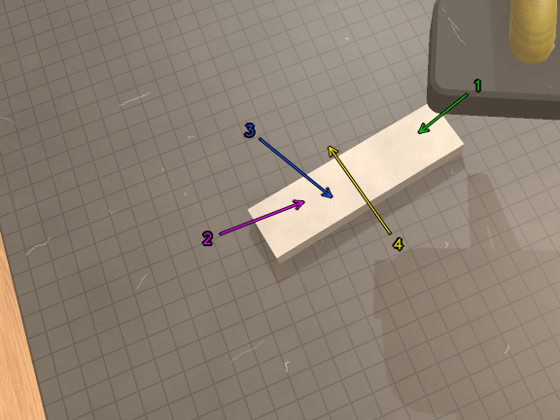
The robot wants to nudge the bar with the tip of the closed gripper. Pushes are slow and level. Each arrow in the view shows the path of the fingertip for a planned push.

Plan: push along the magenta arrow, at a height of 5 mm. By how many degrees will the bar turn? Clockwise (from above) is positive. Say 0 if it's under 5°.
0
